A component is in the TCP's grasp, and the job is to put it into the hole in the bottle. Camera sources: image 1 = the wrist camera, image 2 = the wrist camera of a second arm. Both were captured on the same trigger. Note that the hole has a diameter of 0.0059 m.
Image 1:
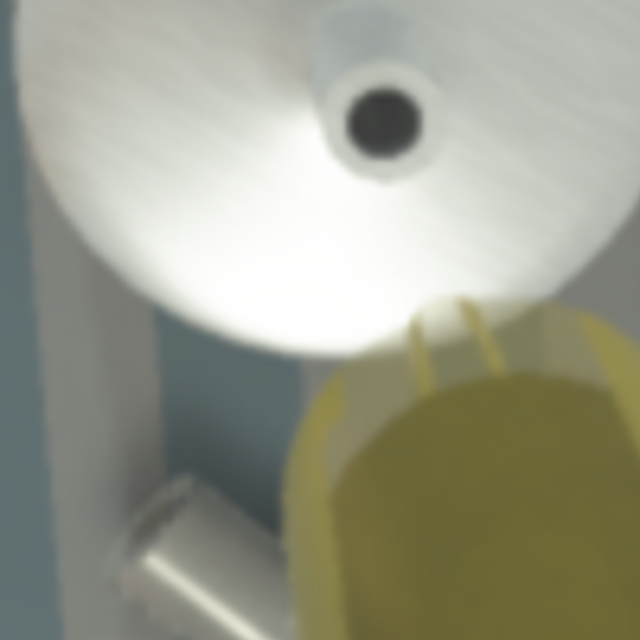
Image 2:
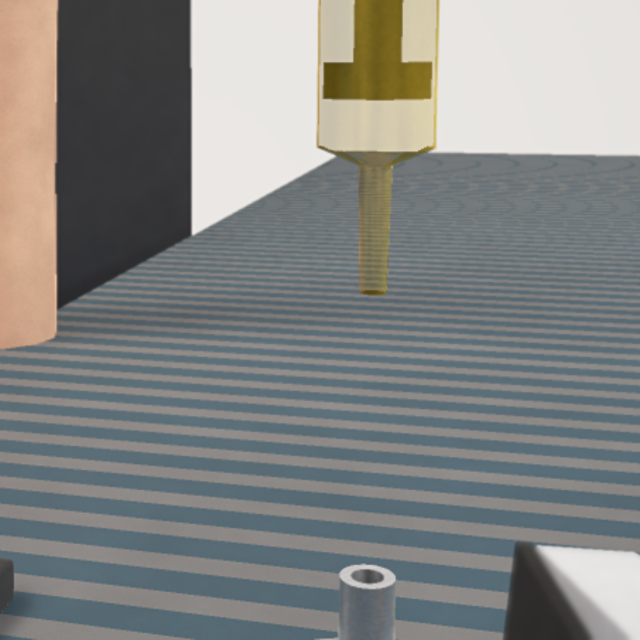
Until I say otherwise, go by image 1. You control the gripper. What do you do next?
It's lined up and straight, so slide it straight in.
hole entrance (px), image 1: x=384, y=123
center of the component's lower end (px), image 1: x=446, y=330
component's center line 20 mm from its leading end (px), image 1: x=483, y=454
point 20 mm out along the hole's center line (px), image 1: x=404, y=192
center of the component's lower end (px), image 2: x=373, y=292
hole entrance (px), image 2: x=367, y=576
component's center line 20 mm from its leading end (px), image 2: x=375, y=175
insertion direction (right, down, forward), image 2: [0.00, 0.99, 0.13]
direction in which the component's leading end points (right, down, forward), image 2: [0.00, 0.99, 0.13]
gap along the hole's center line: 51 mm
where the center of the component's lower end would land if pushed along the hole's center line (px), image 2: x=368, y=576
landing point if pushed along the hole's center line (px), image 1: x=384, y=122
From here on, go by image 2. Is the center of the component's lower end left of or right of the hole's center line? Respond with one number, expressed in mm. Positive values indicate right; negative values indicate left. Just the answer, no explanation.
0
